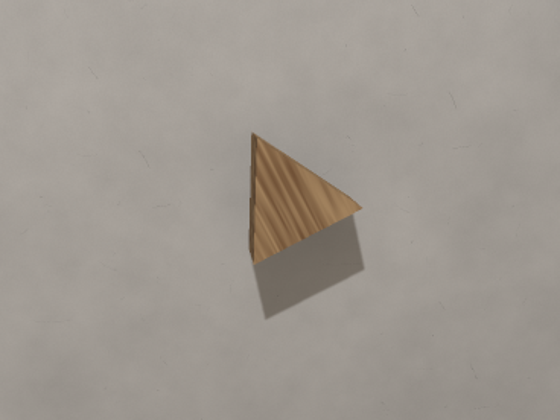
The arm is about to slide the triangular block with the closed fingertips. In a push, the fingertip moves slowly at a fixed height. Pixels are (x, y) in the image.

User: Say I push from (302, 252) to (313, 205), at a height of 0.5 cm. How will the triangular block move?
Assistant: It slides, and turns counterclockwise by about 15° (seen from above).
